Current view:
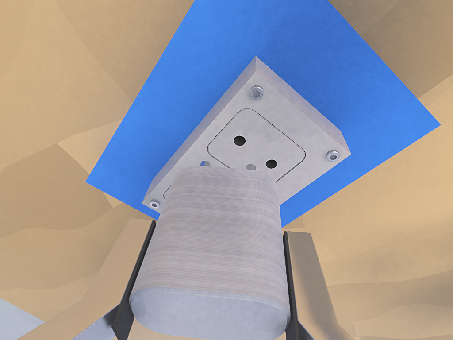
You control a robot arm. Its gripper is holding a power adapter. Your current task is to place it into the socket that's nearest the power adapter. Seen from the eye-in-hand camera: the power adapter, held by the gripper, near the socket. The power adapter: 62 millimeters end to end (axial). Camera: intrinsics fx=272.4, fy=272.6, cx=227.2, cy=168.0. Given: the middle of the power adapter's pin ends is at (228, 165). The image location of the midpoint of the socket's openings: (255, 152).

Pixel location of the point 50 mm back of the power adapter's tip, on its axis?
(214, 275)
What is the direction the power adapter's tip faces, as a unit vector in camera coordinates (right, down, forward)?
[0.08, -0.61, 0.79]
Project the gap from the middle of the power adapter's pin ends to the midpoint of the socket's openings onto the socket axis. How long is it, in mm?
10.5 mm
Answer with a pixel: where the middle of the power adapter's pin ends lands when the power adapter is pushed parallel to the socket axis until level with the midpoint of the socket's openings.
(230, 151)
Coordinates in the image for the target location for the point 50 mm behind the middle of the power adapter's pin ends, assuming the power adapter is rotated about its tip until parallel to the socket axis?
(212, 276)
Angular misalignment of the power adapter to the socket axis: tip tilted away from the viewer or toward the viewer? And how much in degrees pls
away, 1°
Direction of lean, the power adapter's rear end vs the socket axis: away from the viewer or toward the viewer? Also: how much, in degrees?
toward, 1°
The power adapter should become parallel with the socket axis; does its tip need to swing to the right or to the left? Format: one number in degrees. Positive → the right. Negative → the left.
1
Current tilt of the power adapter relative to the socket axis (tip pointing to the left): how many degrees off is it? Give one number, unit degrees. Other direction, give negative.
1
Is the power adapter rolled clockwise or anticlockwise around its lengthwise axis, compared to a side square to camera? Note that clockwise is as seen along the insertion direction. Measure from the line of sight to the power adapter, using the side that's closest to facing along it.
anticlockwise
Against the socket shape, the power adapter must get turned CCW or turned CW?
CW
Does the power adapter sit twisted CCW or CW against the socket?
It sits twisted 36° CCW.
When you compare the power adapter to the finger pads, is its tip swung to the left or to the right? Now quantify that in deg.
0°
